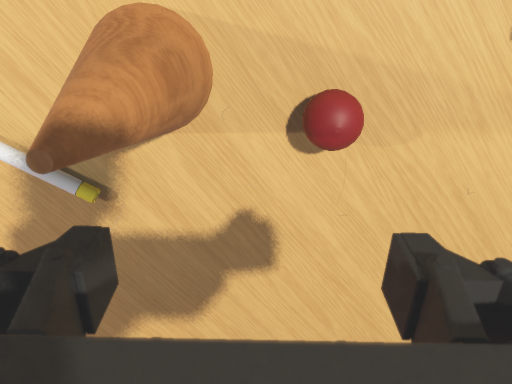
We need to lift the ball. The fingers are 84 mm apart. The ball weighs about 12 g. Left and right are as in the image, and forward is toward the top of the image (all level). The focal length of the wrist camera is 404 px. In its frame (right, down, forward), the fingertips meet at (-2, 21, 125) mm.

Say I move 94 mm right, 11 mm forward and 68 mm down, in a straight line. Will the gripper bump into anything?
No.

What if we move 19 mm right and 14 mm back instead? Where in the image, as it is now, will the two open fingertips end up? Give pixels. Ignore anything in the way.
(178, 291) and (436, 296)

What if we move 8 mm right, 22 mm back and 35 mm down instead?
(168, 248) and (372, 252)
